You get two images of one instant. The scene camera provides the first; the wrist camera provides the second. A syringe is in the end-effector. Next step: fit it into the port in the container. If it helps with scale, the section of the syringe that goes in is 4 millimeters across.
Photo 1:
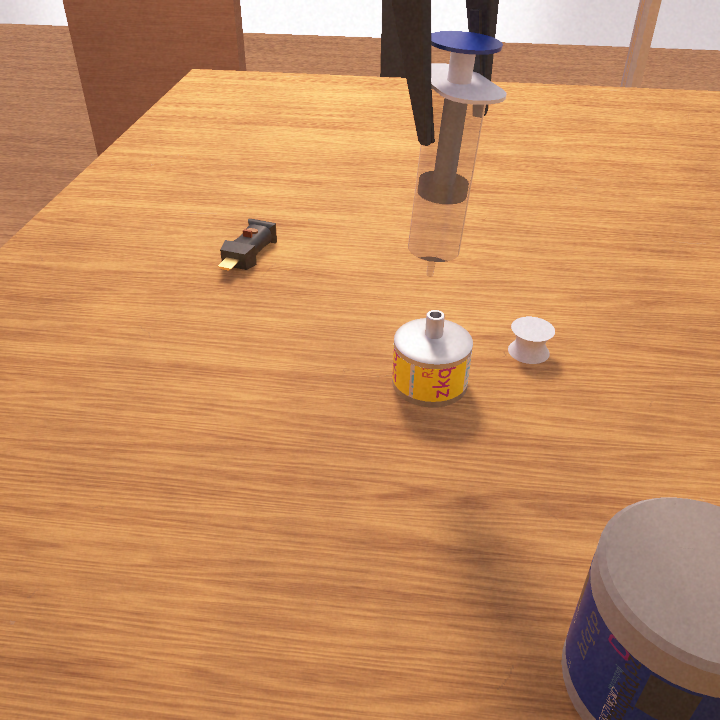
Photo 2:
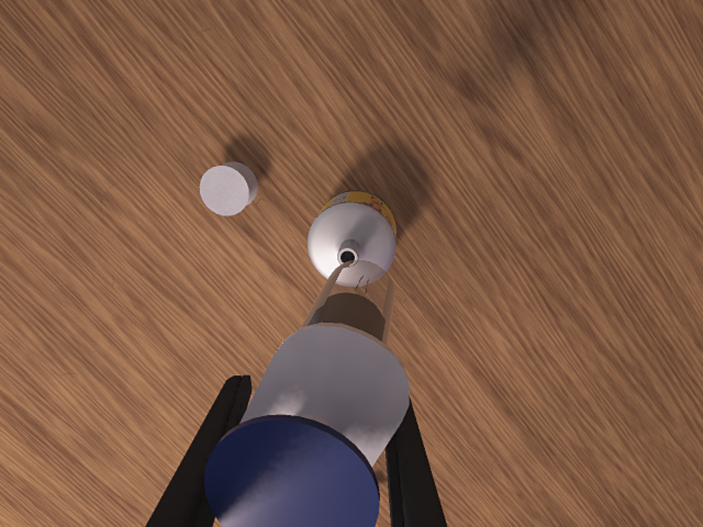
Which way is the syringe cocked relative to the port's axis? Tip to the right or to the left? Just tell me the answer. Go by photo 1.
left
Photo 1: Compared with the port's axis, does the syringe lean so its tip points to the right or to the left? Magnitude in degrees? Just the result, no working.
left, 4 degrees
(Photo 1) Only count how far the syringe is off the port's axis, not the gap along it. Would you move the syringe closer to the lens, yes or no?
No
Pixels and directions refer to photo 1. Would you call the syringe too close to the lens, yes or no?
Yes
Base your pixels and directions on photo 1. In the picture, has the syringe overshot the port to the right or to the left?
It has overshot to the left.
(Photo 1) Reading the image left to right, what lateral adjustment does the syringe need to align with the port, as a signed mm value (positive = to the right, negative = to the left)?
+4.5 mm
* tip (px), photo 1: (429, 275)
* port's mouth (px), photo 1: (435, 314)
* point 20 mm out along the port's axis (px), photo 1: (438, 280)
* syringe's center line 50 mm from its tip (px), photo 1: (445, 173)
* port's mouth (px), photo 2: (347, 257)
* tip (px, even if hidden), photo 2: (364, 279)
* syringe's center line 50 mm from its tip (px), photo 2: (342, 342)
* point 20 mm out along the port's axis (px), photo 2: (342, 274)
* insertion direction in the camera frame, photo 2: [0.09, -0.35, 0.93]
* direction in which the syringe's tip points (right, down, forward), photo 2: [0.14, -0.30, 0.94]
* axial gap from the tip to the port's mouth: 27.5 mm
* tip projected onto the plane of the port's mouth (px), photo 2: (369, 255)
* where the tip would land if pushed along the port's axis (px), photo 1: (425, 323)
